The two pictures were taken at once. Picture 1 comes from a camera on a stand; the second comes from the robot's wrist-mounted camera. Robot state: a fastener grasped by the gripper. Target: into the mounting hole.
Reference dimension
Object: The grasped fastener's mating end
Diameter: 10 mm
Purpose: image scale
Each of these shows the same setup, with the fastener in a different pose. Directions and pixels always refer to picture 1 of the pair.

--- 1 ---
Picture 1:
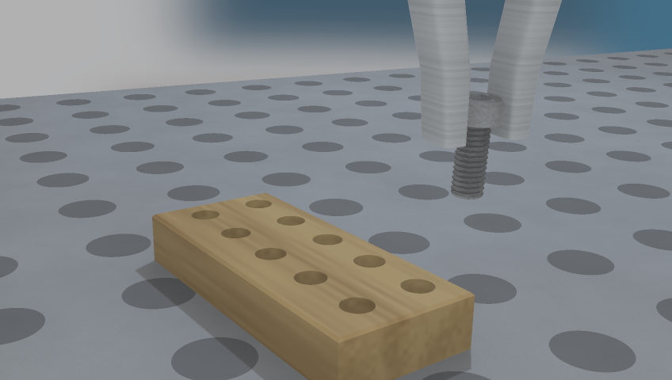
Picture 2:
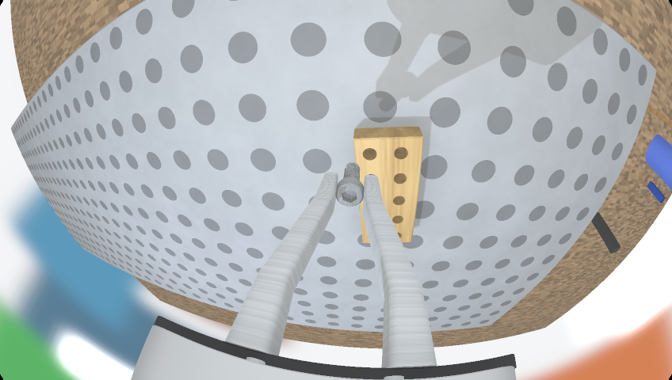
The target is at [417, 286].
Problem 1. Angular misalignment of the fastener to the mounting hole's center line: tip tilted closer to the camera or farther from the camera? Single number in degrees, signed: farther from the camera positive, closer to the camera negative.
+3
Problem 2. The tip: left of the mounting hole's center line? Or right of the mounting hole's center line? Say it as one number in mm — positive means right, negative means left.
+13

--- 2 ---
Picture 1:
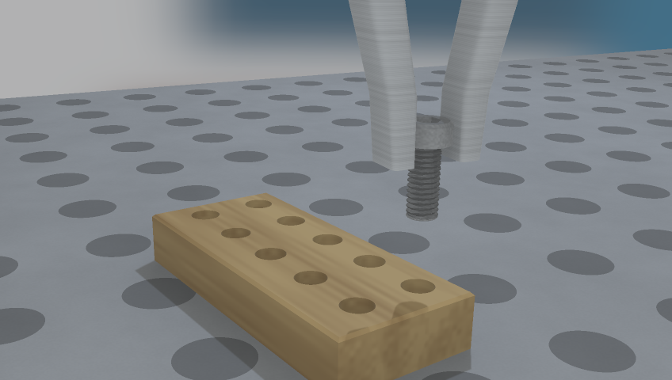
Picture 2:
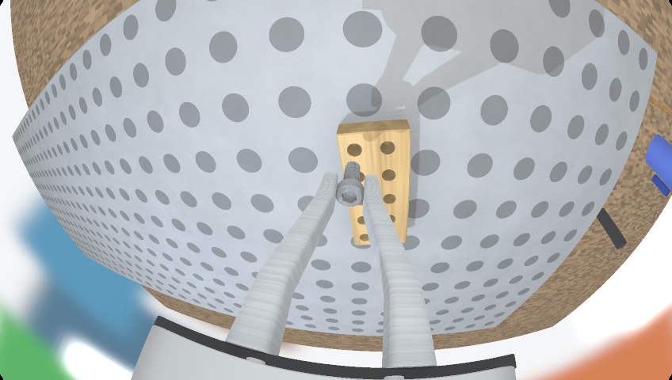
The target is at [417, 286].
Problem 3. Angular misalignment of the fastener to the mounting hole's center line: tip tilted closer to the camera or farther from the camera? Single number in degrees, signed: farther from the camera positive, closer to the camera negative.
0
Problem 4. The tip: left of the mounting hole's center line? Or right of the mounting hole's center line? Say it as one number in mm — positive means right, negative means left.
0

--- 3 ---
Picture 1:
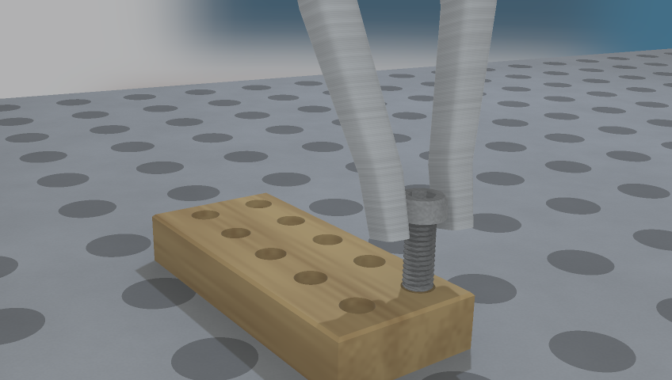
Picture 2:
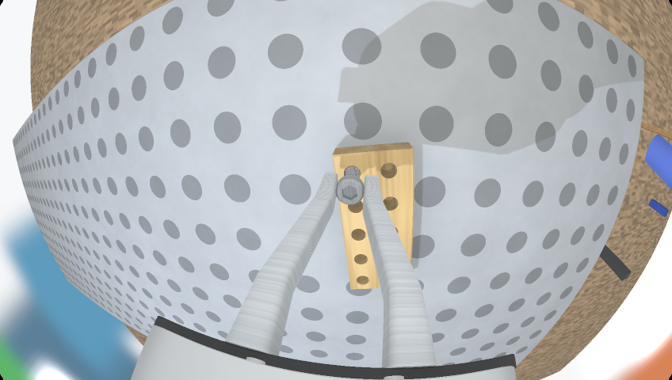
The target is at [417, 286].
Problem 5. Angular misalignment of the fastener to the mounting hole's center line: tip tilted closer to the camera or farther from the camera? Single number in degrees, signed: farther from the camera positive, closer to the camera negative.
0
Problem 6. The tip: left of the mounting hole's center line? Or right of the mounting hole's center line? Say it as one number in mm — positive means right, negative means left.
0

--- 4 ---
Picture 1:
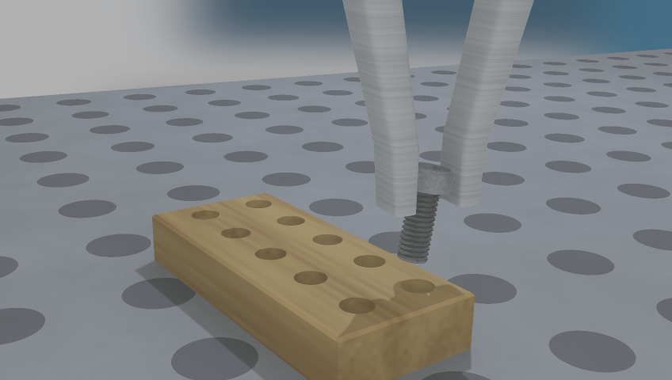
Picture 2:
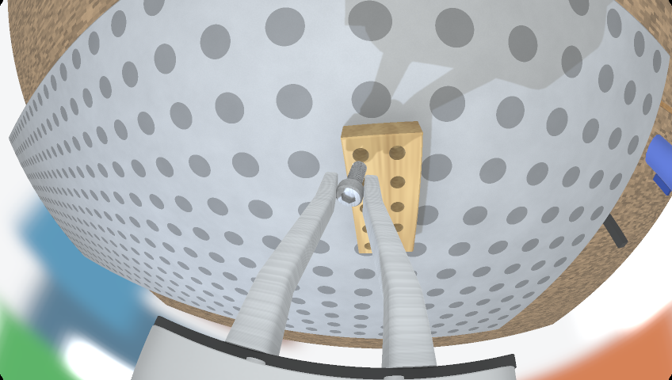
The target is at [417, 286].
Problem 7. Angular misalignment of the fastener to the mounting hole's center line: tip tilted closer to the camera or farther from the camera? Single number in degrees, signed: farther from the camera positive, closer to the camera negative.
-6
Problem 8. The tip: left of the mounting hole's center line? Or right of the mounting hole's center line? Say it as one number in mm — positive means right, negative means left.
-2

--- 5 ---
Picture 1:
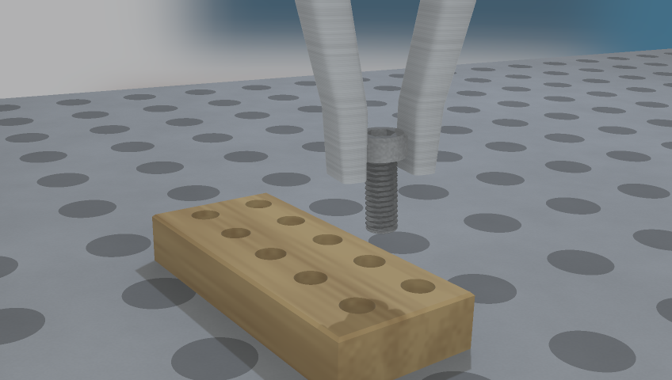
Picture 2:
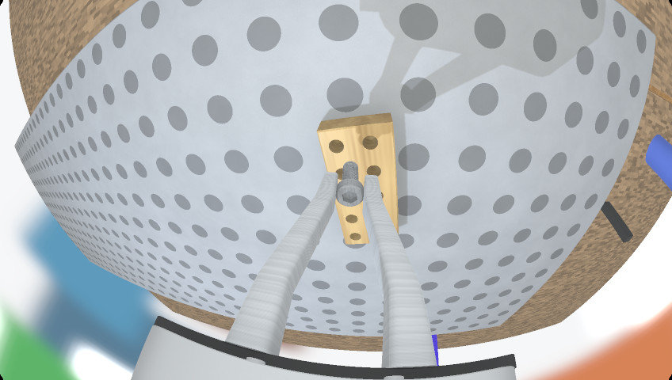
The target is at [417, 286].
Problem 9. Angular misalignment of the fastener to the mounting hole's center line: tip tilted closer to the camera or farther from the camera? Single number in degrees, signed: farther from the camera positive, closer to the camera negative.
+2
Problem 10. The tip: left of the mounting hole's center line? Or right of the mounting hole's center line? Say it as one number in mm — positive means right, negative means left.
-12

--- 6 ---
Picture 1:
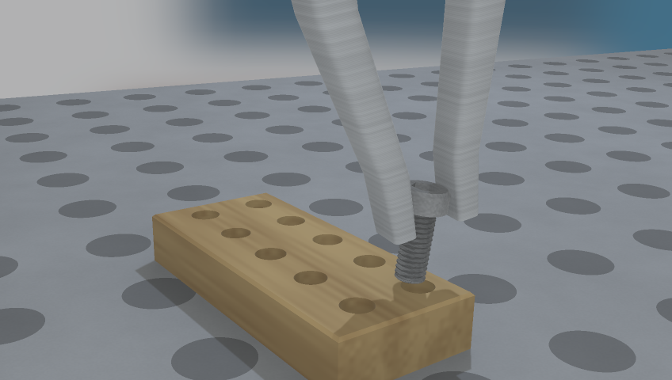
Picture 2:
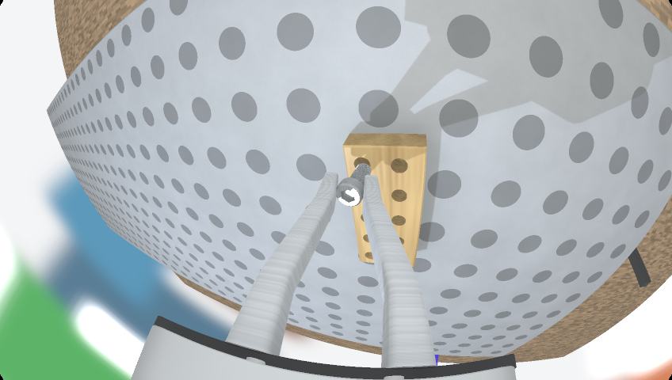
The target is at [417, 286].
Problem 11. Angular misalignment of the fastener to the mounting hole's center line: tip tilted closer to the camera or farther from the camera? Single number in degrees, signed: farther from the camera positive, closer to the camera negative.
-2
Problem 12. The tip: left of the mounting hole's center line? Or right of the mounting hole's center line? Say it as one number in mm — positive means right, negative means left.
-3
